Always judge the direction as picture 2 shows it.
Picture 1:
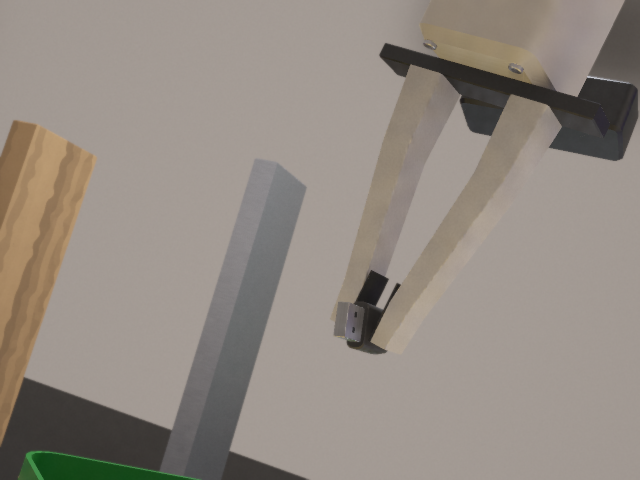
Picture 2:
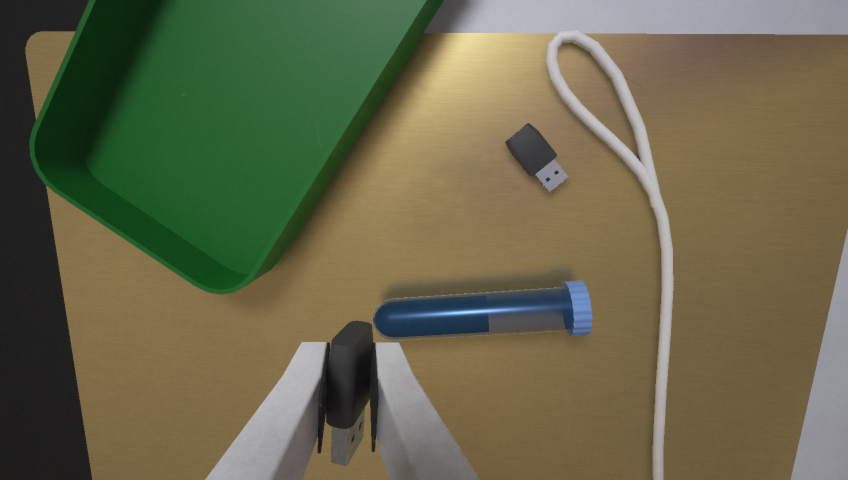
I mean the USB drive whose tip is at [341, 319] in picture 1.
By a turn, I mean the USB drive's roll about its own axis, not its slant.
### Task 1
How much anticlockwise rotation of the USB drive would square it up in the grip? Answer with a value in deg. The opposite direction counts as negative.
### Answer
21
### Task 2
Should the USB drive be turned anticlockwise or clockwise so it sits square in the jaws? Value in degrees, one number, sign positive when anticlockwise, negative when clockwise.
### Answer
21
